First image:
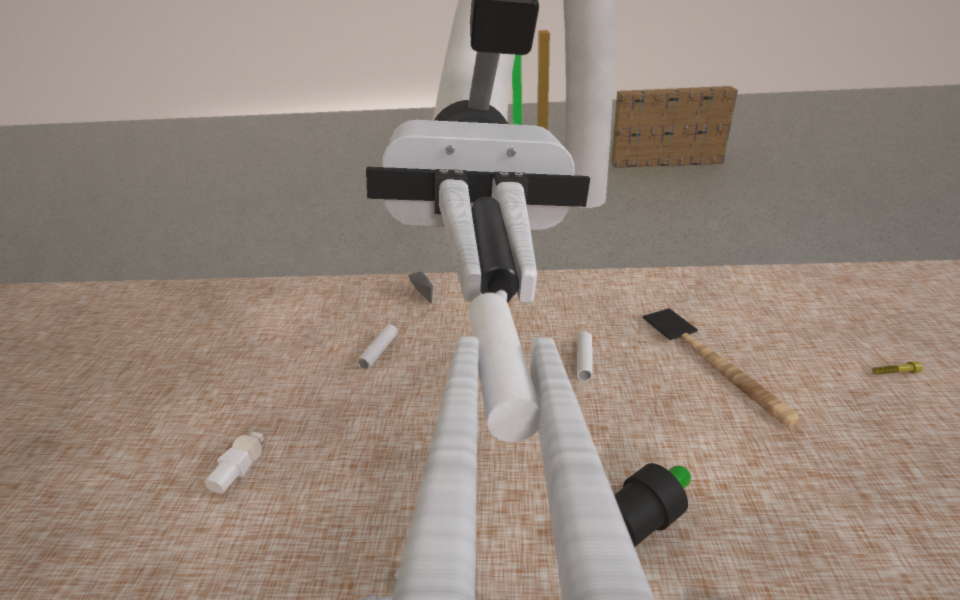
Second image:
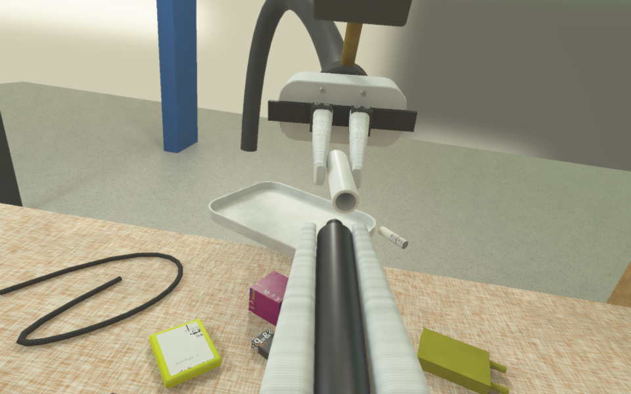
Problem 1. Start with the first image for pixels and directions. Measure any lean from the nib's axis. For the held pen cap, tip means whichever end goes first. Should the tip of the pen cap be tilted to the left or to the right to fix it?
The tip should be tilted to the right.
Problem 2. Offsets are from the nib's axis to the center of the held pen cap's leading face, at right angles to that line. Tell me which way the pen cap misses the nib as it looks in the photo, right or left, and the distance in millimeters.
Left, 5 millimeters
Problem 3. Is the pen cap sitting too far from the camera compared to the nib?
No
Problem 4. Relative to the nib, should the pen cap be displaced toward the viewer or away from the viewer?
Away from the viewer
